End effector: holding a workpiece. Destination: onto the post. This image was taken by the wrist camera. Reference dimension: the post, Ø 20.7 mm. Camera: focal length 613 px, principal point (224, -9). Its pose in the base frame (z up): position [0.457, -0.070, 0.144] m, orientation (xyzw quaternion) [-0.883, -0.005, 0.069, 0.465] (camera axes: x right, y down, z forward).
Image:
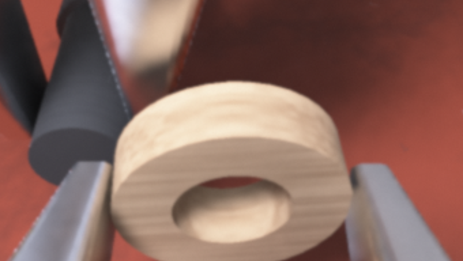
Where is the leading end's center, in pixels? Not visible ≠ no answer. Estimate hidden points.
(228, 156)

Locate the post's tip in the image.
(78, 160)

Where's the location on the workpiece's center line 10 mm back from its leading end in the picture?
(232, 202)

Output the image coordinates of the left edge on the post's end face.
(27, 157)

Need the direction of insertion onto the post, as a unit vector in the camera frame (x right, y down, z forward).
[-0.02, -0.61, 0.79]

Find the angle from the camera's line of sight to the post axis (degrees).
54°

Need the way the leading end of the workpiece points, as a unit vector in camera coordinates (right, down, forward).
[-0.07, -0.64, 0.77]

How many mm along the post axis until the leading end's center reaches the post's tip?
3.0 mm

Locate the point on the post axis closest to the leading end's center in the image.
(76, 173)

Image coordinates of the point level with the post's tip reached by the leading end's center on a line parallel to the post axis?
(227, 144)

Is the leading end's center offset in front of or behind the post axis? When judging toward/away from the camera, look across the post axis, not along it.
In front

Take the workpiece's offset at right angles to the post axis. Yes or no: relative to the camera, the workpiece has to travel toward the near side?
No

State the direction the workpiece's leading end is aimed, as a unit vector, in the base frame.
[-0.13, 0.99, 0.10]

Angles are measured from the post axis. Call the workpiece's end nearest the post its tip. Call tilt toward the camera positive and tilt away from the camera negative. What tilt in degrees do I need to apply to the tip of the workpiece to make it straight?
-2°

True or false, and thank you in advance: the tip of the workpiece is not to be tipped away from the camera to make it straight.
False

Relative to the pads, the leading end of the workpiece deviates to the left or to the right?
Left

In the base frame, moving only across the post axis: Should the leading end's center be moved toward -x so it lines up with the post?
Yes

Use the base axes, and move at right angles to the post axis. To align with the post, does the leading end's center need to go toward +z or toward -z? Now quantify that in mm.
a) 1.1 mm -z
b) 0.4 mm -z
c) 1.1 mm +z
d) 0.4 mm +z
a

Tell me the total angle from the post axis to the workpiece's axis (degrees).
4°
